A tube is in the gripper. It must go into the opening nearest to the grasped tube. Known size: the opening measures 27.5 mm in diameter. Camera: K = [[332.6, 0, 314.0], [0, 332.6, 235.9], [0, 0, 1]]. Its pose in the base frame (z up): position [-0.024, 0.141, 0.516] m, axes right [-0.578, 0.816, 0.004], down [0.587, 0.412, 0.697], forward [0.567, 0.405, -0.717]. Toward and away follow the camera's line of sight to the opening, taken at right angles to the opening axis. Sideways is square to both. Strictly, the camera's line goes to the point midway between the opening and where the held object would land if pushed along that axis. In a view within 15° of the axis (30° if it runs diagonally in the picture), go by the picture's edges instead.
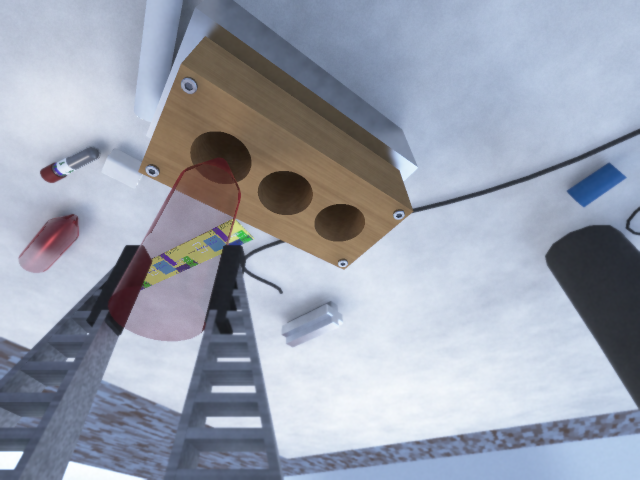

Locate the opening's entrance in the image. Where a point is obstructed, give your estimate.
(221, 159)

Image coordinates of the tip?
(220, 163)

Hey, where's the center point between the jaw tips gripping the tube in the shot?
(187, 253)

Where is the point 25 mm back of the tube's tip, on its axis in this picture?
(207, 195)

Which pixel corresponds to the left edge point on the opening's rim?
(191, 146)

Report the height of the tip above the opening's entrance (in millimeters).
1.9

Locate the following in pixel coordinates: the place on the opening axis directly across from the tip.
(220, 161)

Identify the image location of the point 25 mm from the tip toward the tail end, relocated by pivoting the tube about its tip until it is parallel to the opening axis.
(208, 197)

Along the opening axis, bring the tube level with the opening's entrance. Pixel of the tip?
(221, 161)

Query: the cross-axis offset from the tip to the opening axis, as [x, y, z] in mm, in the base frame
[-1.0, -0.6, 0.0]

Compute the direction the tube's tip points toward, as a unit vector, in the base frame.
[0.04, 0.02, -1.00]

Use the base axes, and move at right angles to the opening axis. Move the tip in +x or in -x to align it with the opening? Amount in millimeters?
1.0 mm -x

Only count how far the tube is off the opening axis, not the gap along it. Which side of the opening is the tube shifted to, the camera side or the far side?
The far side, 1.1 mm.

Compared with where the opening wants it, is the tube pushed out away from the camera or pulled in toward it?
Pushed out

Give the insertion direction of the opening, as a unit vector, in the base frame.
[0.00, 0.00, -1.00]

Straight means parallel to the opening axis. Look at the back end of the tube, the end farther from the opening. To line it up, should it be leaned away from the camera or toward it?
Away
